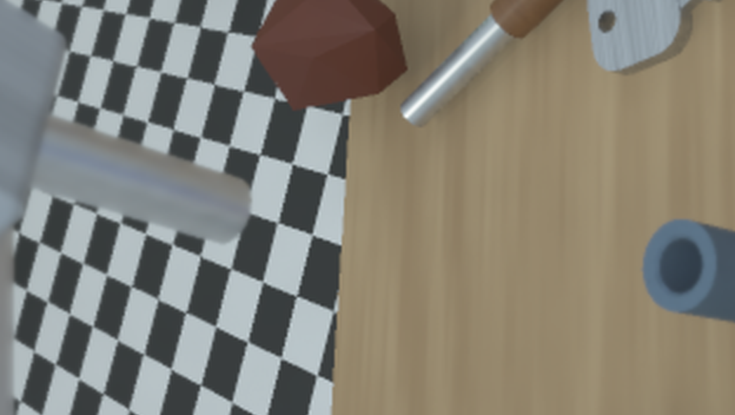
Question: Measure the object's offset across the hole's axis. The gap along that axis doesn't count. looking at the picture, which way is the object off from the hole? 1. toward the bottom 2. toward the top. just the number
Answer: 1

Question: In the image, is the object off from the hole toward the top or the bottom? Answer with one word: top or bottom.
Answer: bottom

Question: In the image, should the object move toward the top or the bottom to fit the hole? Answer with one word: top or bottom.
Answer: top

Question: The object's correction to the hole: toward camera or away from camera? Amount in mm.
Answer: Away from camera, 0.8 mm.

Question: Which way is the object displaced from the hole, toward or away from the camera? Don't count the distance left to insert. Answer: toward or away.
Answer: toward

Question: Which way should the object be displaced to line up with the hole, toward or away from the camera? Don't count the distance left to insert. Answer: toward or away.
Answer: away

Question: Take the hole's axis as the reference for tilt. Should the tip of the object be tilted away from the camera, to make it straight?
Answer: No

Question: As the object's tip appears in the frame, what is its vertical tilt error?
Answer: Tip tilted down

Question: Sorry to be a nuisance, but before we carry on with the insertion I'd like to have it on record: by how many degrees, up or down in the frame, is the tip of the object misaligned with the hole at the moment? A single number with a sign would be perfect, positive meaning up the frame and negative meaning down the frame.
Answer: -5.6°

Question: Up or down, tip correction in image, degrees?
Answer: Up 5.6°
